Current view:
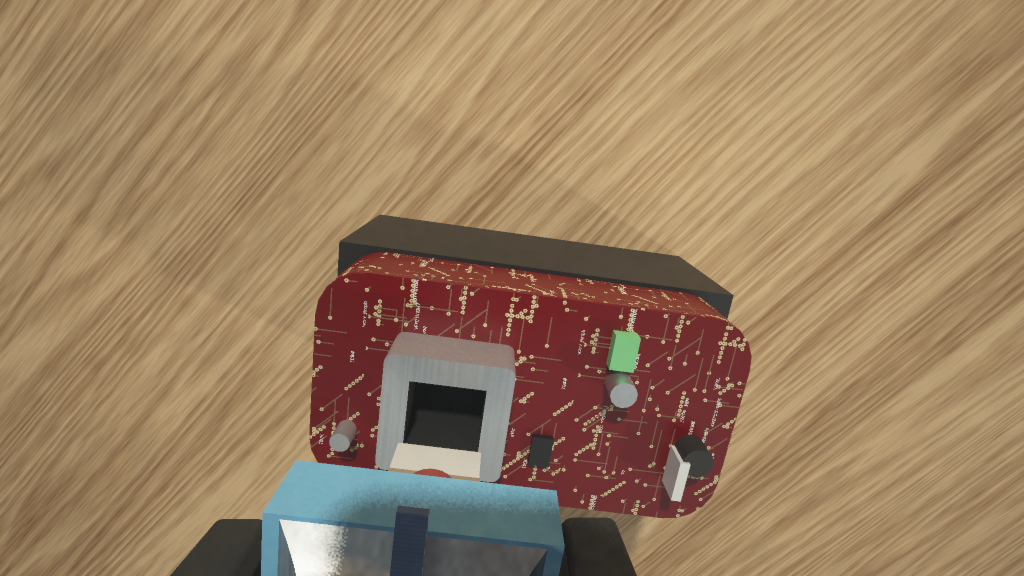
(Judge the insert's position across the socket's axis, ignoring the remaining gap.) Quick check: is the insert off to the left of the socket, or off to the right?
It's off to the right.
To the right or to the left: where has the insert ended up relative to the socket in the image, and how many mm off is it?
To the right, 0.8 mm
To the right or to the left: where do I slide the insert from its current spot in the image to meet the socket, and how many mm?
To the left, 0.8 mm
